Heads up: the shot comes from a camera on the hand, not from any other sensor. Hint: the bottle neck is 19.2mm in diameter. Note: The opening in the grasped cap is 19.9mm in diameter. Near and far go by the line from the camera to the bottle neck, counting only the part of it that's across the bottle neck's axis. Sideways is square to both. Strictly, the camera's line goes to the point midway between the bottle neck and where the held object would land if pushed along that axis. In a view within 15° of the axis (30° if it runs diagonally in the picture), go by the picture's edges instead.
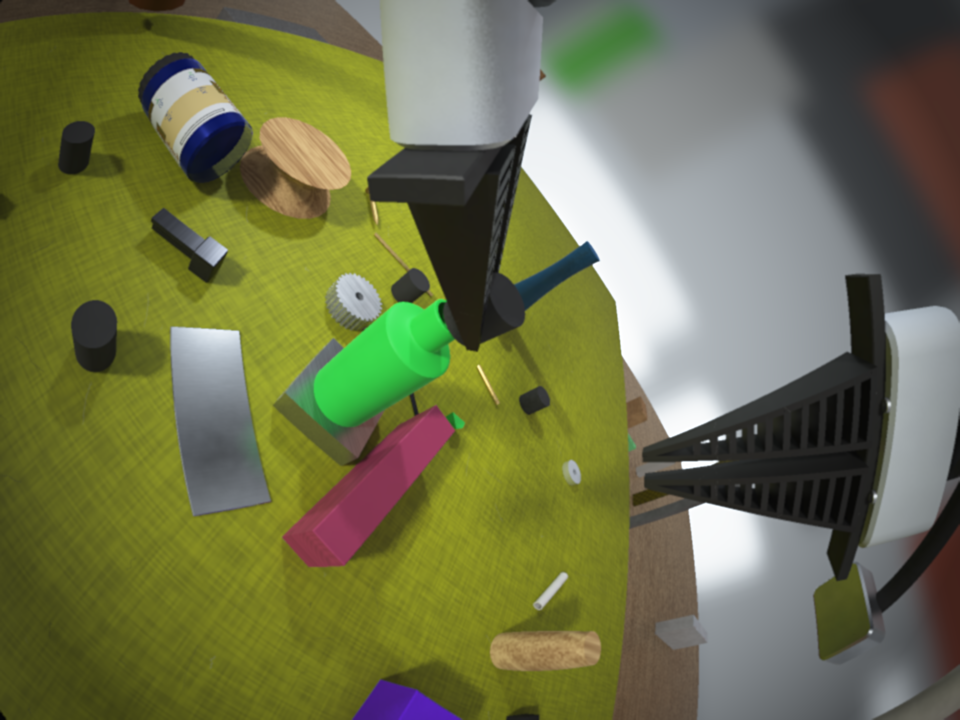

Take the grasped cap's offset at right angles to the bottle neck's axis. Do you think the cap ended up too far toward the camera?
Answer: No
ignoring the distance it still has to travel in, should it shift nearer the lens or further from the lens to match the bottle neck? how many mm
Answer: nearer the lens, 3.2 mm
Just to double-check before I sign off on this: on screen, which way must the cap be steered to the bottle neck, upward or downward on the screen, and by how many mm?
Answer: Upward, 5.0 mm
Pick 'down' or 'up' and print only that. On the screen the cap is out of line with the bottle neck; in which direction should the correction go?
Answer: up
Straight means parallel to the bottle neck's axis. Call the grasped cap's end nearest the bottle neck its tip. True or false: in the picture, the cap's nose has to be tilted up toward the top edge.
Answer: False
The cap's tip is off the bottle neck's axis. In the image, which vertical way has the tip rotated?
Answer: Up
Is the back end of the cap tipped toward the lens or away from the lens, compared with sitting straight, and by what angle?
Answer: Toward the lens, 7°
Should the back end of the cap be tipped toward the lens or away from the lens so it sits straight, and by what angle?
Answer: Away from the lens, 7°
